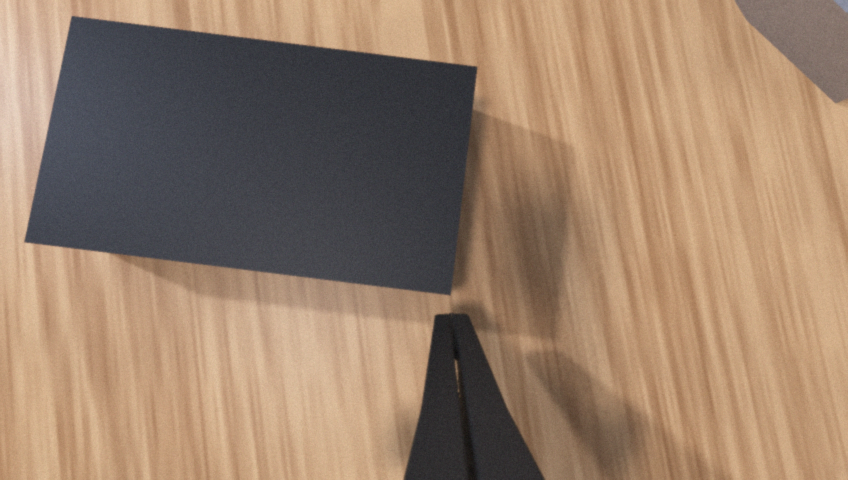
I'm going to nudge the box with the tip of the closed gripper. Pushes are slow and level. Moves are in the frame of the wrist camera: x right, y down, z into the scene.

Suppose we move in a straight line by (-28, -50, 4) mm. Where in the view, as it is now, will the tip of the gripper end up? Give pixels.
(361, 158)

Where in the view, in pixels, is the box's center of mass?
(273, 166)

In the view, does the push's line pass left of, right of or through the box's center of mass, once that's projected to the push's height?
Right of it

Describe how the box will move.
It slides, and turns counterclockwise by about 25° (seen from above).
